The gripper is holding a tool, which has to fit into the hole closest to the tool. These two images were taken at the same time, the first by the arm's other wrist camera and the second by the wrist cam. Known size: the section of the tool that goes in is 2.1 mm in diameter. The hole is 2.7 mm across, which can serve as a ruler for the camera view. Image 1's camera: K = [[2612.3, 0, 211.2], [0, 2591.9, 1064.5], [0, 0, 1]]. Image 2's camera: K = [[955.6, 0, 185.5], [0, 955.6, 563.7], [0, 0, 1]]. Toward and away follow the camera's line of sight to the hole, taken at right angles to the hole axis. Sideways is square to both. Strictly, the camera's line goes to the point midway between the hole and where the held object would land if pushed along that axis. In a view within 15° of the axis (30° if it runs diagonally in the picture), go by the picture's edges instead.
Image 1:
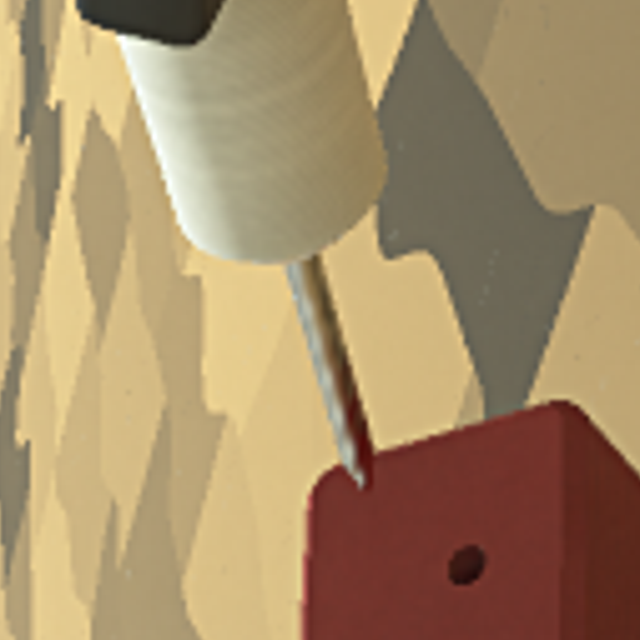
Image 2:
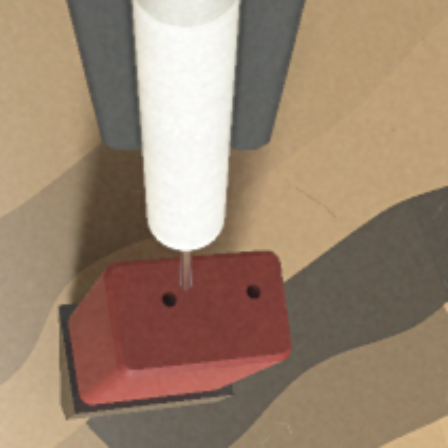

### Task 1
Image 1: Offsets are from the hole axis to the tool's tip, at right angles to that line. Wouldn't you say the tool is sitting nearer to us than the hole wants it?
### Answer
No
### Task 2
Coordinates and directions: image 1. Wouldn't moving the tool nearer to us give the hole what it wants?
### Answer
Yes
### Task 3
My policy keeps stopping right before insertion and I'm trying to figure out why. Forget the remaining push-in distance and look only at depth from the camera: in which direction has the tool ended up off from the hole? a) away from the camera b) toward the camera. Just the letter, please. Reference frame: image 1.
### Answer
a
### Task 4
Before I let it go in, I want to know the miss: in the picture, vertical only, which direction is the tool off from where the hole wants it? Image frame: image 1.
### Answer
Down
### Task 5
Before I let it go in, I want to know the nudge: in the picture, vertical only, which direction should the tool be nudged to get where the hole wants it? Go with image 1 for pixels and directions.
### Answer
Up
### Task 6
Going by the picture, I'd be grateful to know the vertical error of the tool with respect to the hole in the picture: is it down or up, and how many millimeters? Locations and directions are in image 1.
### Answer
Down, 0.8 mm
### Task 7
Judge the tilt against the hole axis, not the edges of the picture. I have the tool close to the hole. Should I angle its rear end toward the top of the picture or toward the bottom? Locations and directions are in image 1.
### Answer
Bottom
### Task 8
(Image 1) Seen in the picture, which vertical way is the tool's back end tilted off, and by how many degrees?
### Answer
Up, 22°
